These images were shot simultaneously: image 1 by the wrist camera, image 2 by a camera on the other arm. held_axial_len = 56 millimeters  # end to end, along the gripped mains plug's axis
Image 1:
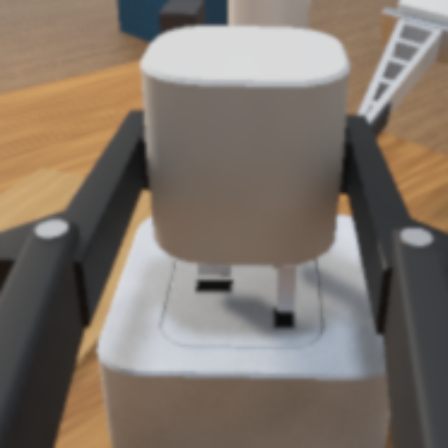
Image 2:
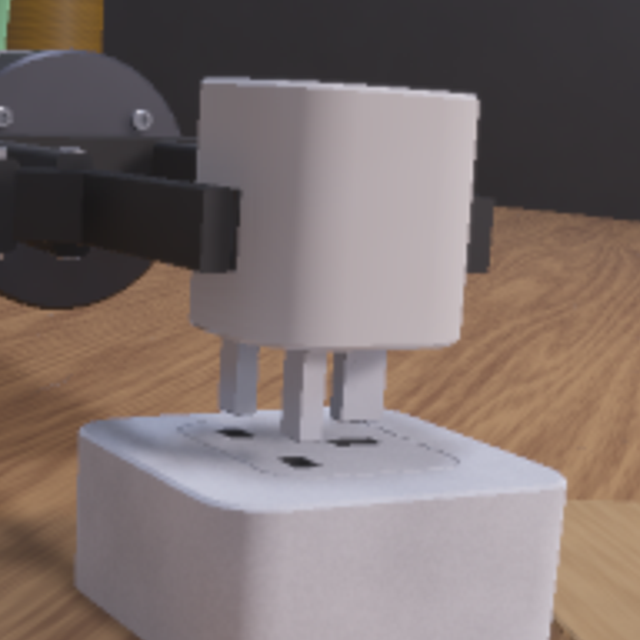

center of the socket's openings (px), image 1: [244, 286]
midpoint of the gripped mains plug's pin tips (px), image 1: [245, 273]
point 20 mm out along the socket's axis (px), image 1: [244, 217]
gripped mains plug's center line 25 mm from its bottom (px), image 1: [246, 183]
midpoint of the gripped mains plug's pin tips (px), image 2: [317, 422]
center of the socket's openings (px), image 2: [315, 444]
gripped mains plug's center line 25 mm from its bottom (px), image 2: [326, 274]
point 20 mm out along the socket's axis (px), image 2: [323, 326]
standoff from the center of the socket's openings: 3.8 mm
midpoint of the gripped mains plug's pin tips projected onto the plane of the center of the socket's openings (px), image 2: [315, 444]
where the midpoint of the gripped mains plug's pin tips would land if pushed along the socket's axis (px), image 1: [245, 285]

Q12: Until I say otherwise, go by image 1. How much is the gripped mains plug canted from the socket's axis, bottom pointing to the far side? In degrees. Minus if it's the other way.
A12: 0

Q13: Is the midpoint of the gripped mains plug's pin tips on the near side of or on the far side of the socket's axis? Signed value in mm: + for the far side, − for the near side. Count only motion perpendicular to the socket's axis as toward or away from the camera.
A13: 0.4

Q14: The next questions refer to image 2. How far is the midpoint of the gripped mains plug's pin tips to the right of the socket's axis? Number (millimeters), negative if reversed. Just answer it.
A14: 0.0
